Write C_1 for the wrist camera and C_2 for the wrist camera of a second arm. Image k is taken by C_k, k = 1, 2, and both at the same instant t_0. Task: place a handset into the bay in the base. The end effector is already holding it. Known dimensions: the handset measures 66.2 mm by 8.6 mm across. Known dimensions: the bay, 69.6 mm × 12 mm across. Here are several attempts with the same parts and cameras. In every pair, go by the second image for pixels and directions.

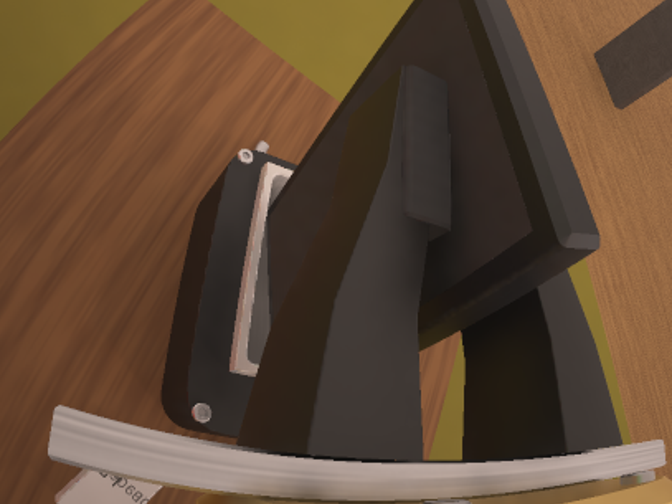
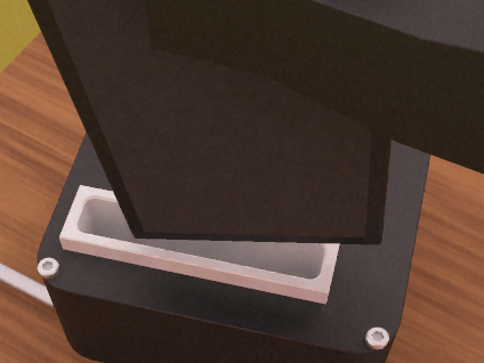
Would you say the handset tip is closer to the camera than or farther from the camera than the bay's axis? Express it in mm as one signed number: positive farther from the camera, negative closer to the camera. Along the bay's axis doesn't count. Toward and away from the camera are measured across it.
-4
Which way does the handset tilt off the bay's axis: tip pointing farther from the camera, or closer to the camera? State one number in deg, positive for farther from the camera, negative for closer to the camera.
3
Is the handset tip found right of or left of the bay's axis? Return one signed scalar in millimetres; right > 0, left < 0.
15

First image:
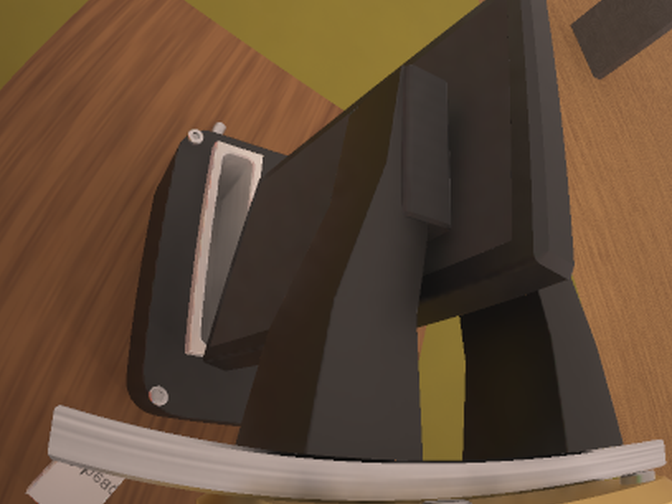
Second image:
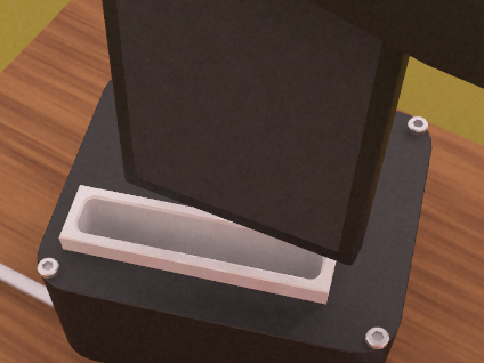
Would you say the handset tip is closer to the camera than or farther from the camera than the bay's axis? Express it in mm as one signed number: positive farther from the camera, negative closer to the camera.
0
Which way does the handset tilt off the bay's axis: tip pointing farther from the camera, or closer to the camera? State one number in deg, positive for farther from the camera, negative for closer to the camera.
-6
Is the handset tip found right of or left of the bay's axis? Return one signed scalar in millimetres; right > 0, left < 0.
11

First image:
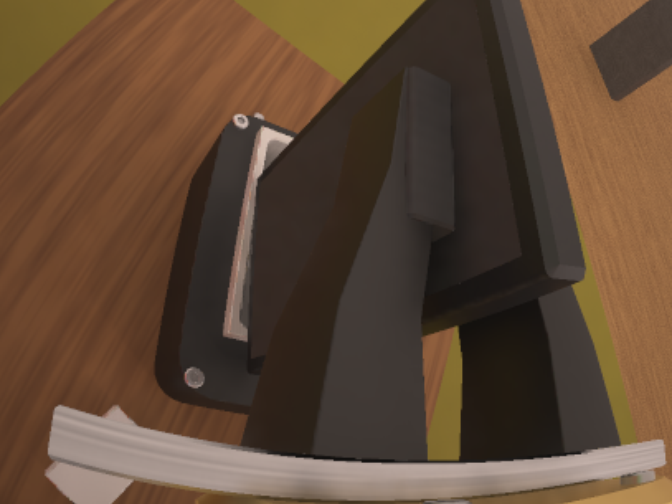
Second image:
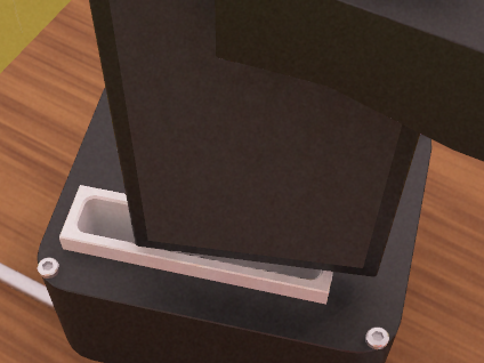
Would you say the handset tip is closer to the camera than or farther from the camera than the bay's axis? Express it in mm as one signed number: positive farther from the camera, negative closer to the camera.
-5
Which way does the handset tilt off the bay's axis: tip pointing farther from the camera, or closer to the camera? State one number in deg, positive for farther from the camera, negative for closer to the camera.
0
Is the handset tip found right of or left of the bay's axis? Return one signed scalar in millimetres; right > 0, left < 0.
16

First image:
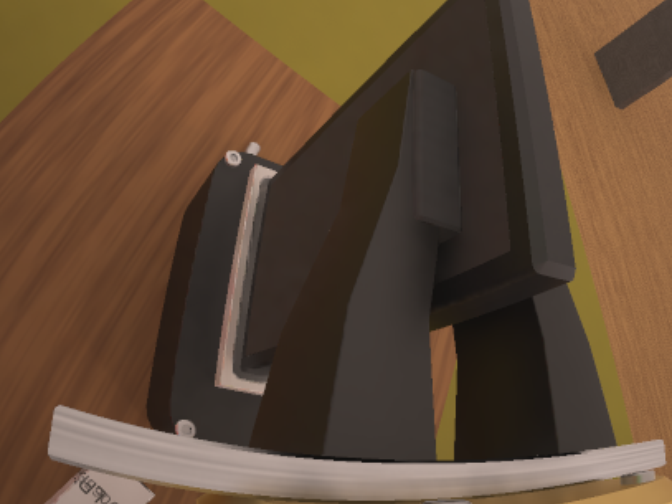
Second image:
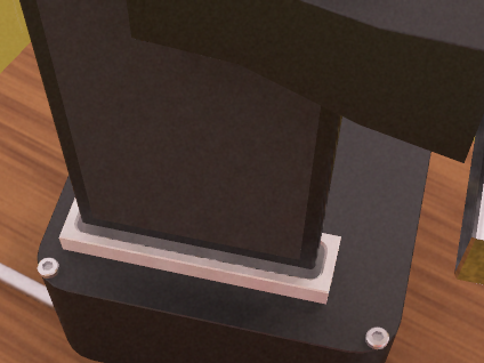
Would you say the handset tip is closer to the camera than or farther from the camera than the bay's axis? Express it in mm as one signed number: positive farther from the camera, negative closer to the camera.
0
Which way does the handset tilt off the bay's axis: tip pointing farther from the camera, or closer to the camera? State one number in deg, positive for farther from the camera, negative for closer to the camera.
0
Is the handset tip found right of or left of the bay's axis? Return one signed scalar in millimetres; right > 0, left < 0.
0

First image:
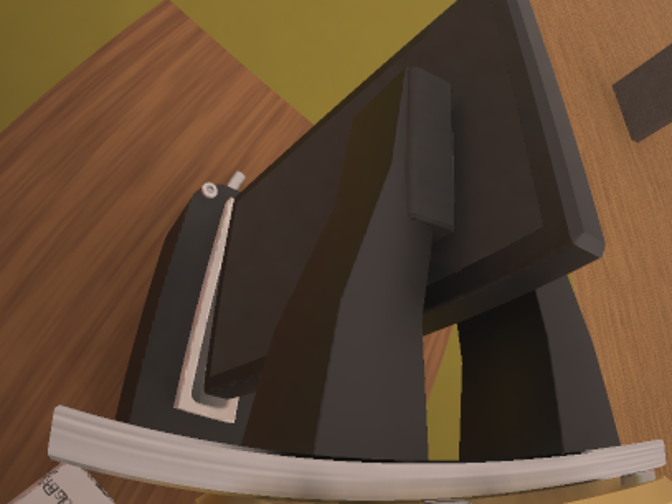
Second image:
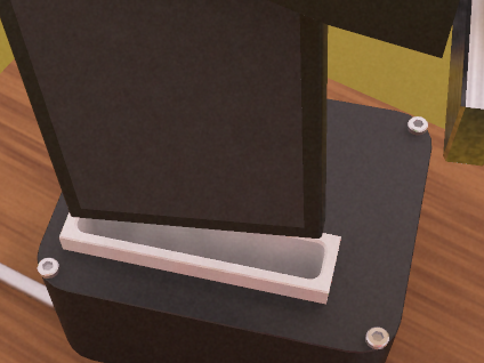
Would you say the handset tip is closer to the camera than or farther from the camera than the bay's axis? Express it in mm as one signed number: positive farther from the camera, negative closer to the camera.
-5
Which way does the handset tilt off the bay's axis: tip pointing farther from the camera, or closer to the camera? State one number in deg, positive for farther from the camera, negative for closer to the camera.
-9
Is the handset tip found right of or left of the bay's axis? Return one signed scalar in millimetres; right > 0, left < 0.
-1

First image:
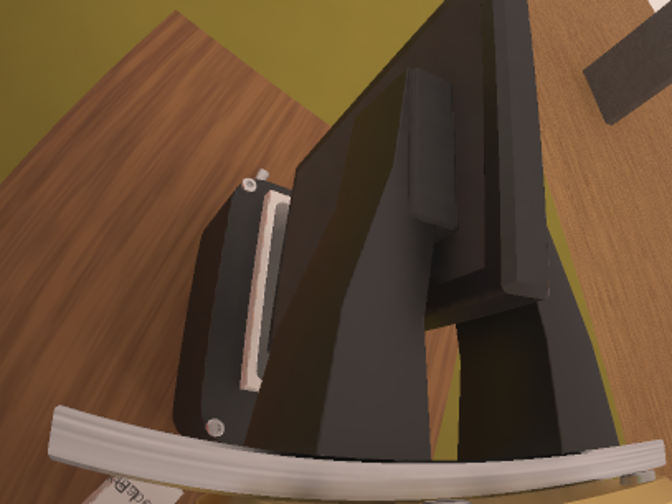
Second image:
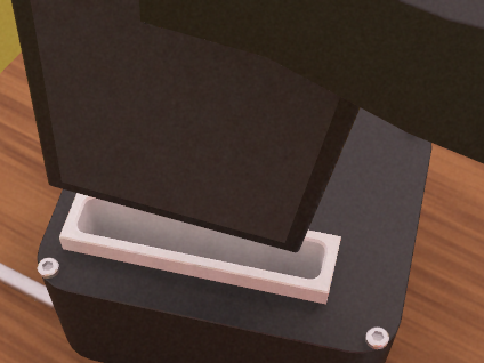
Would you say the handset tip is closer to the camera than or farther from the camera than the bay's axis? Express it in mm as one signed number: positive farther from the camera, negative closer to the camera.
-3
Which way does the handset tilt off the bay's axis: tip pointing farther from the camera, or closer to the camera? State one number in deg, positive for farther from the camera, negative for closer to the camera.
8
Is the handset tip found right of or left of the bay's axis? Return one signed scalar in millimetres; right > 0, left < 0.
-5
